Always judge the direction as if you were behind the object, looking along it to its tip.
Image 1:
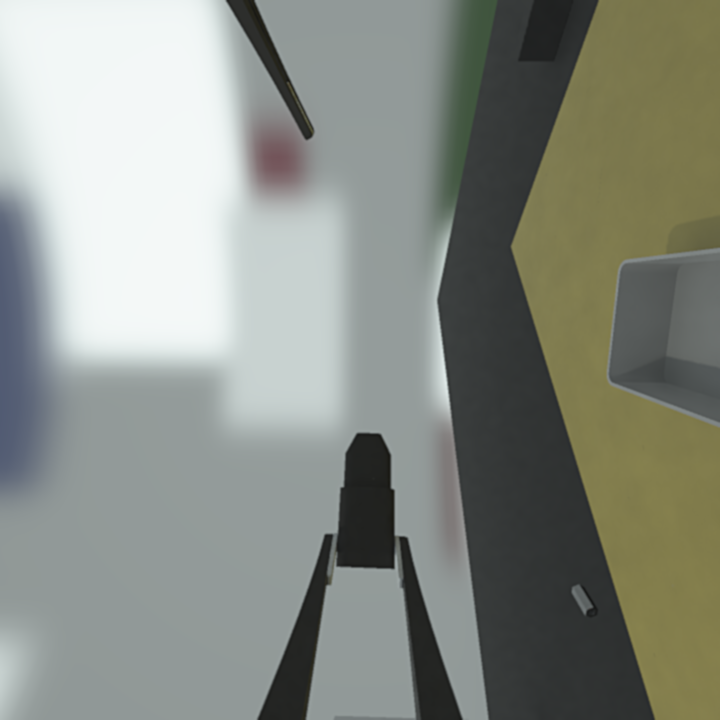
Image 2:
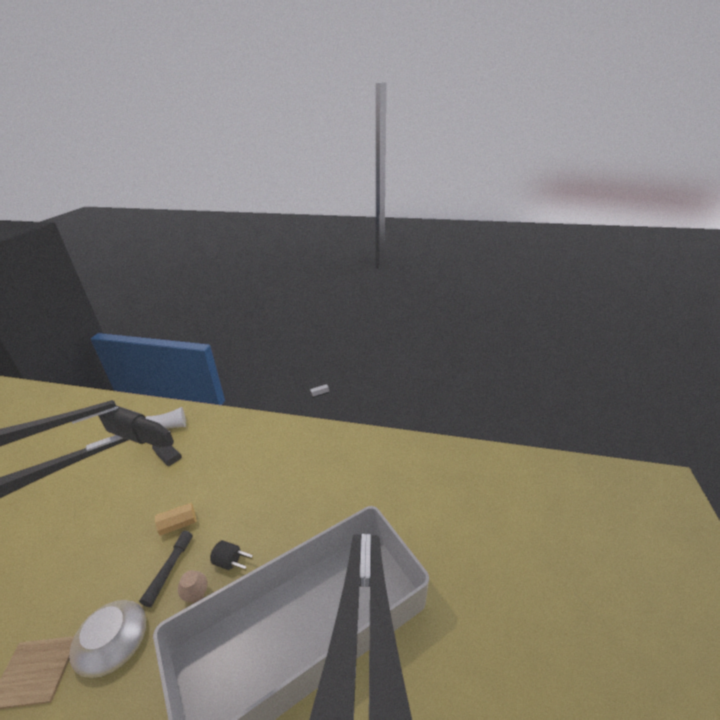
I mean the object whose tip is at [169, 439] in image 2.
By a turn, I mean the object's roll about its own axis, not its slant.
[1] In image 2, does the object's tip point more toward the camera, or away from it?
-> Toward
